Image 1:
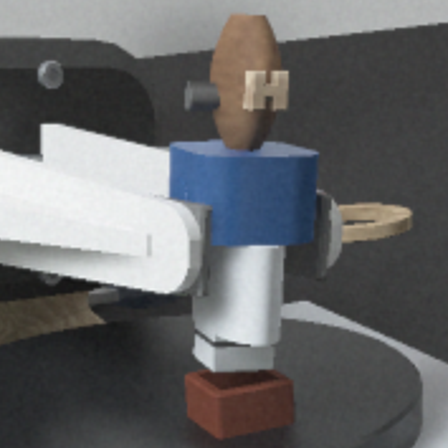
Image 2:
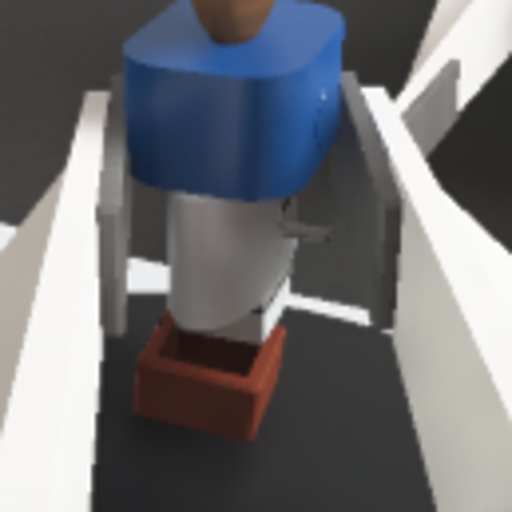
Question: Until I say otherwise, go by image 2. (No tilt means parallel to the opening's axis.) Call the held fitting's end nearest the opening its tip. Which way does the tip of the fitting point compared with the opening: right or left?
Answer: Right

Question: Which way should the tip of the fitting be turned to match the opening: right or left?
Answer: Left

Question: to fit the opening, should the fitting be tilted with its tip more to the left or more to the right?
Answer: left

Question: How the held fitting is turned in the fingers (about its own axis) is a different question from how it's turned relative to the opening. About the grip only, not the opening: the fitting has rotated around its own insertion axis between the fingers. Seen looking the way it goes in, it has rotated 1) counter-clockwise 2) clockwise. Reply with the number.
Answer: 2

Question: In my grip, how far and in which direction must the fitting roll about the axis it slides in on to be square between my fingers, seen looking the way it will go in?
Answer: 21.2° counterclockwise

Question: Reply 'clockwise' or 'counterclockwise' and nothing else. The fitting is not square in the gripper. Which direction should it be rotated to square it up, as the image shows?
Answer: counterclockwise

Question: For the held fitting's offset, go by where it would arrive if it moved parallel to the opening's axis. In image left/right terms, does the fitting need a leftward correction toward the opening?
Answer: Yes

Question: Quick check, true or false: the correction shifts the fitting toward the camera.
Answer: True

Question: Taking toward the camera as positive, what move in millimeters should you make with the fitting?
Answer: 1.3 mm

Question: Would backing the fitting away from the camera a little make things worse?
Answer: Yes
